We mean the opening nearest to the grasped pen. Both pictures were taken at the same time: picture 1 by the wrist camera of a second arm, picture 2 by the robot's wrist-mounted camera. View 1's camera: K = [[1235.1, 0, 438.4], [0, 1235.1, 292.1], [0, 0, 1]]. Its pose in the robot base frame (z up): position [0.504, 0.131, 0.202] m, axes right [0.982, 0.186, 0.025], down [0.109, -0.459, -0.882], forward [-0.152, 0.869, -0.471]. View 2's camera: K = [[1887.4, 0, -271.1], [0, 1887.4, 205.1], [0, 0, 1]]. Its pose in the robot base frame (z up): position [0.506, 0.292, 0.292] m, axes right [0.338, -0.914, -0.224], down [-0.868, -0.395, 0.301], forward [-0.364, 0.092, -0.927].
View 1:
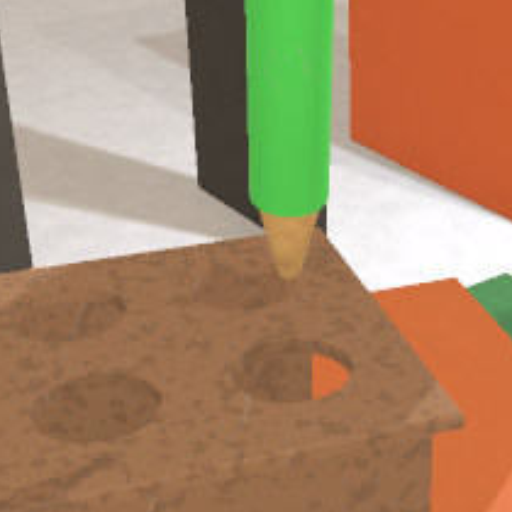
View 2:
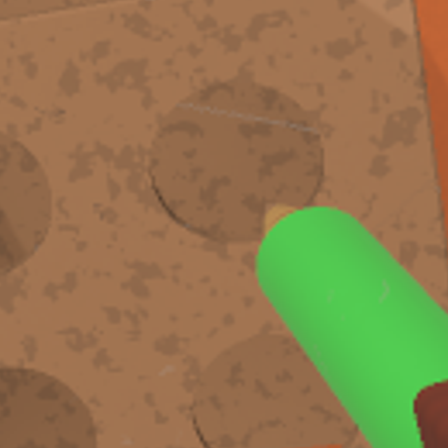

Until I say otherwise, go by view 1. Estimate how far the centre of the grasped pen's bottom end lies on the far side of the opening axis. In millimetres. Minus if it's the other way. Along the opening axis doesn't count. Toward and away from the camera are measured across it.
-3
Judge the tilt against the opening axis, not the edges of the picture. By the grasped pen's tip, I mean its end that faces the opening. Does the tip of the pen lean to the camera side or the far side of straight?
It leans to the far side, by 11°.
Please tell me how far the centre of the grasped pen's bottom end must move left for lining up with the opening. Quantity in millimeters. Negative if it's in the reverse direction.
0
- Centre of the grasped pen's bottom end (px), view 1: (288, 295)
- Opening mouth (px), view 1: (292, 369)
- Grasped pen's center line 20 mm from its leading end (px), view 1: (289, 162)
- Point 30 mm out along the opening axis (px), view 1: (284, 159)
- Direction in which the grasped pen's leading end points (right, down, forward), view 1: [-0.08, 0.78, 0.62]
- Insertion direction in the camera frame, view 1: [-0.02, 0.88, 0.47]
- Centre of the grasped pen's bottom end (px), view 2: (270, 207)
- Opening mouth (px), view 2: (236, 163)
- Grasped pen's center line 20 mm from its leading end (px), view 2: (330, 281)
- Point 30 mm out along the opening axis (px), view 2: (245, 269)
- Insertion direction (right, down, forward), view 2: [0.22, -0.30, 0.93]
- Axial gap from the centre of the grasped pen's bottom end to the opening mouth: 13 mm
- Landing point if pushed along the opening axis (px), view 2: (264, 167)
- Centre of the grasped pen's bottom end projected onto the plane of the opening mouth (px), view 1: (291, 380)
